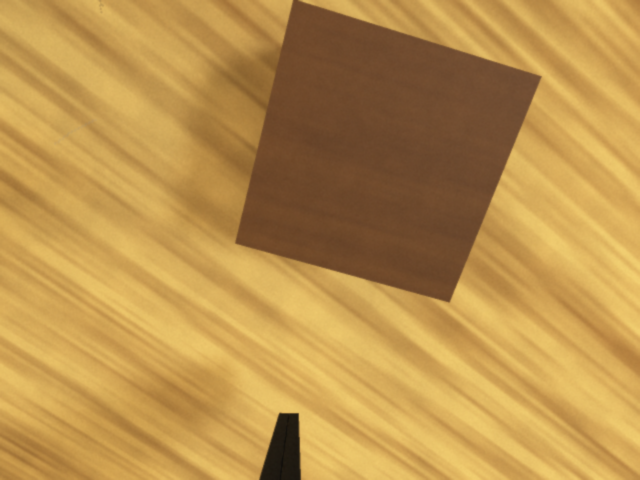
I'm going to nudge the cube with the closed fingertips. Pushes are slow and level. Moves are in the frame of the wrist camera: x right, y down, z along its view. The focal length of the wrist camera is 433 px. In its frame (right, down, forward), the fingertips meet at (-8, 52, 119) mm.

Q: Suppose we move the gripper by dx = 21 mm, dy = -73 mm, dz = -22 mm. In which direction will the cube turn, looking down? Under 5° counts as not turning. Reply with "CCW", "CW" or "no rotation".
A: no rotation

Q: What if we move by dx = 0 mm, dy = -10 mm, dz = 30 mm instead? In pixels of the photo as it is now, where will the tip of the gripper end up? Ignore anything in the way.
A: (296, 362)
